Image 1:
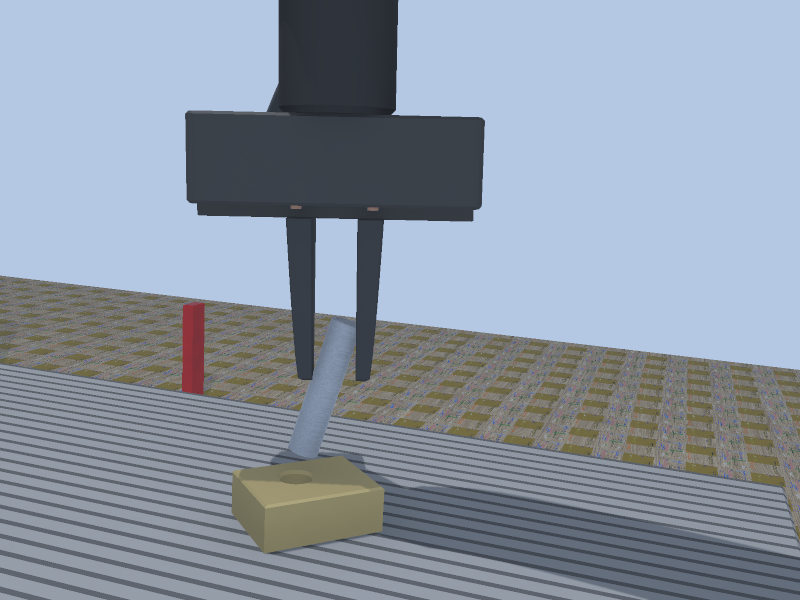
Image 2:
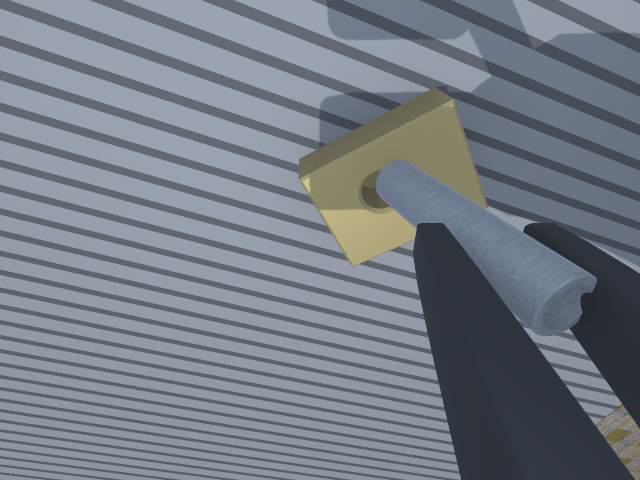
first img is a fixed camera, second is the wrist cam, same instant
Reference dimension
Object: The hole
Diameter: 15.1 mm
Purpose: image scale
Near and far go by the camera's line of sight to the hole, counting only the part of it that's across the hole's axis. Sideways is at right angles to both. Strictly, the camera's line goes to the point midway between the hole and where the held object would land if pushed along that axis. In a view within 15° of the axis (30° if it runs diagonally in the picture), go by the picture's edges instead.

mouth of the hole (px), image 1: (296, 476)
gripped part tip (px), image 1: (302, 450)
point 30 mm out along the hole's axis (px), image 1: (298, 415)
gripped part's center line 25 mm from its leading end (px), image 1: (319, 402)
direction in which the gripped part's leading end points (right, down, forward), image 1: [-0.33, 0.94, 0.13]
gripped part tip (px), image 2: (395, 181)
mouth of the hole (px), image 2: (382, 192)
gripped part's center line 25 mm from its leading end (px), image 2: (439, 213)
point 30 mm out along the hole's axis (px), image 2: (400, 235)
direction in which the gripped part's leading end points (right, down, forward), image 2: [-0.31, -0.48, 0.82]
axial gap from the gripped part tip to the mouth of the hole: 9.7 mm
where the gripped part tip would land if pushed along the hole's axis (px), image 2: (390, 170)
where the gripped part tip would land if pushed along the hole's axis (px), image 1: (302, 470)
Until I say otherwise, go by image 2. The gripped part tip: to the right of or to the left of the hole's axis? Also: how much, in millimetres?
5.7 mm right
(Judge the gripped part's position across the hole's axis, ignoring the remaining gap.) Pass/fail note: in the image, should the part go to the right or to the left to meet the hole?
To the left
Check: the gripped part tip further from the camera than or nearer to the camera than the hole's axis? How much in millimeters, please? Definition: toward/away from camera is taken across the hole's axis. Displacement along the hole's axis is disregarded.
6.8 mm nearer
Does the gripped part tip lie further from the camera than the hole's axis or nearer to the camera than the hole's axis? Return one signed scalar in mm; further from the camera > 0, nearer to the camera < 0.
-6.8
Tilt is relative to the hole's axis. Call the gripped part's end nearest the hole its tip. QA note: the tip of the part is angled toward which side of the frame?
Left
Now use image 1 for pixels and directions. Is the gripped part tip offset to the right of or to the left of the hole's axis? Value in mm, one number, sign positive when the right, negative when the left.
2.7
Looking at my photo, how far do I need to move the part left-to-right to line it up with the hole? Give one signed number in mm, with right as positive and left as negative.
-2.7 mm
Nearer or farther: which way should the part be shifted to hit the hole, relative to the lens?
Nearer
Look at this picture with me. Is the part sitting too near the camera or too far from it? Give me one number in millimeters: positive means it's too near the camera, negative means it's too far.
-8.4 mm
